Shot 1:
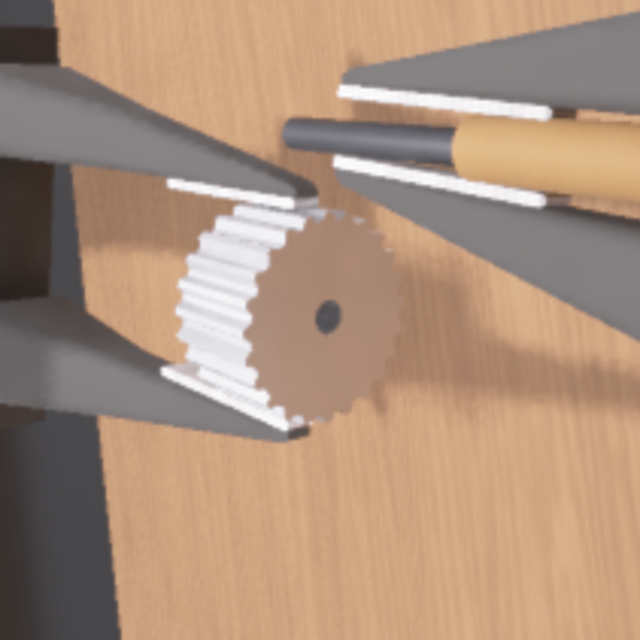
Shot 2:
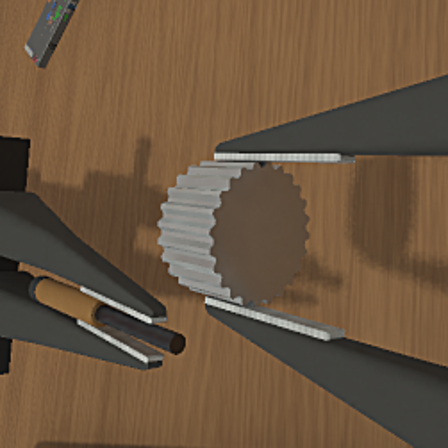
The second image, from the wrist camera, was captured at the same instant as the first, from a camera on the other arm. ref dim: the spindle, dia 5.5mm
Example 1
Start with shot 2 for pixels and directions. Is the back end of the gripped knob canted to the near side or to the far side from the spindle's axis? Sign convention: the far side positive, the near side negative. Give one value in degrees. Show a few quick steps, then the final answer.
Leading end at [210, 226]
10 mm back along its center line: [235, 229]
If it were straight, that would be at [235, 229]
The difference has a component of 0.0 px to the near side
At about 2.82 px/mm, that's 0.0 / 2.82 = 0.0 mm
Its back end leans asin(0.0 / 10) = 0° that way
Final answer: 0
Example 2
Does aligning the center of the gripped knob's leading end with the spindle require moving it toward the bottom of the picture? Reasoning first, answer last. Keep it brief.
Leading end at [210, 226], spindle at [177, 344]
Gap along the axis ≈ 0.2 mm
Pushed straight on, it lands at [209, 226]
Its miss has a component of 122.4 px toward the top of the picture
Scale that way ≈ 3.83 px/mm
Offset = 122.4 / 3.83 = 32.0 mm
Final answer: yes
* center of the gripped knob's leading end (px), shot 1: [328, 317]
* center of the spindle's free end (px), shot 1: [295, 133]
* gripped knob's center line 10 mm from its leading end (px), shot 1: [291, 305]
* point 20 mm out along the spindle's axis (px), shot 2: [231, 366]
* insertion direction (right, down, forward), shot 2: [-0.63, -0.02, 0.77]
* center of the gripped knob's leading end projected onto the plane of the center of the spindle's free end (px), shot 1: [329, 317]
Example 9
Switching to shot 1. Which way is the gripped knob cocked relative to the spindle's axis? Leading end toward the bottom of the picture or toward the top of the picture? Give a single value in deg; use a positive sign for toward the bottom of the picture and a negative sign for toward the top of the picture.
0
